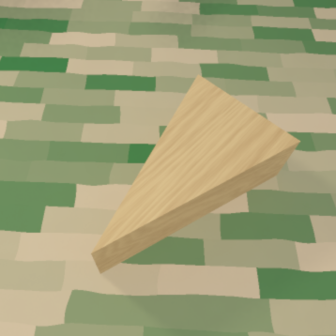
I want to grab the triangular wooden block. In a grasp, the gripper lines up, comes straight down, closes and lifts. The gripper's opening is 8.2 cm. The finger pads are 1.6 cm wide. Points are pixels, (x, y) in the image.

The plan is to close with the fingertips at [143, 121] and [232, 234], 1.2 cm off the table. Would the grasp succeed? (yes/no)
yes
